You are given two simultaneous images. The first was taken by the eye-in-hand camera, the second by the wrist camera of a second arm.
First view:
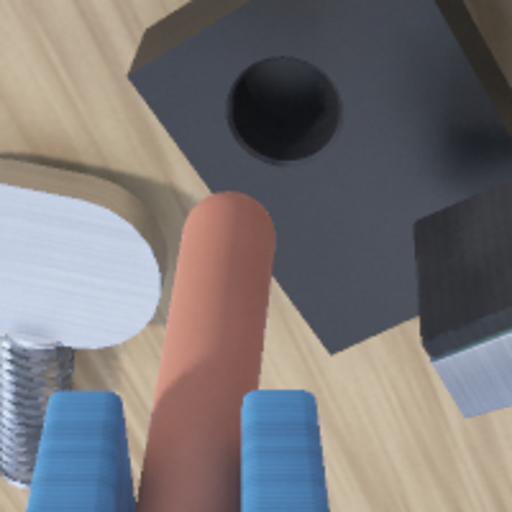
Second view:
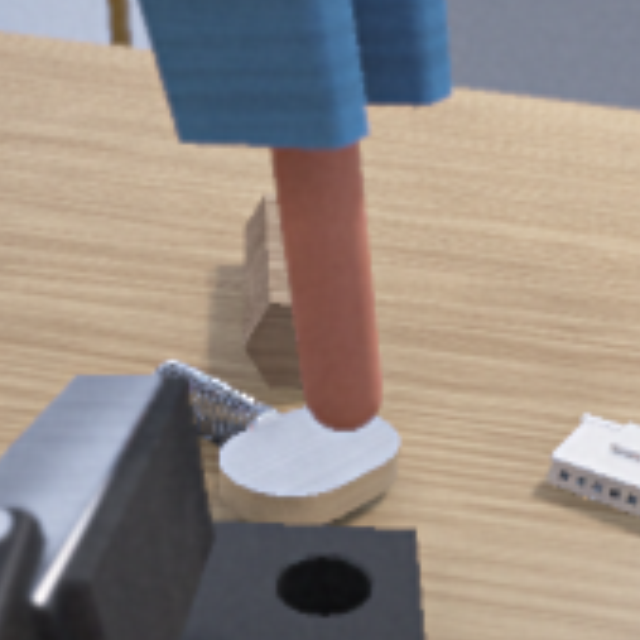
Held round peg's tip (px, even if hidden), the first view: (233, 209)
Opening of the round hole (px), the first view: (284, 113)
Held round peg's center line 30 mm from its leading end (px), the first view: (198, 448)
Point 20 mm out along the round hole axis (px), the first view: (262, 212)
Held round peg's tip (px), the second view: (347, 427)
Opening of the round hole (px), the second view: (323, 582)
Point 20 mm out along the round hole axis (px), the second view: (330, 439)
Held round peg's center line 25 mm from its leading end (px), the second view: (321, 200)
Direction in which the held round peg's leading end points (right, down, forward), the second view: [0.06, 0.87, 0.49]
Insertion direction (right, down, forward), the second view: [-0.10, 0.84, 0.53]
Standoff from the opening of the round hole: 20.4 mm
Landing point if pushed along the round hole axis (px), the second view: (339, 573)
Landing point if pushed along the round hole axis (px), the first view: (258, 108)
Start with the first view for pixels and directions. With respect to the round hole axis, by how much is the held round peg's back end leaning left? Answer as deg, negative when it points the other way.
-4
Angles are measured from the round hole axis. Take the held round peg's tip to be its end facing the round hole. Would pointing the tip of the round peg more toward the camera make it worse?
Yes
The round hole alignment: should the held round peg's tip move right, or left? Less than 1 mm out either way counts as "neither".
Right
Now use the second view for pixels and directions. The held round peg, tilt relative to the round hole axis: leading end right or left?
Right
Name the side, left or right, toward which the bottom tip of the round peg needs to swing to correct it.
left
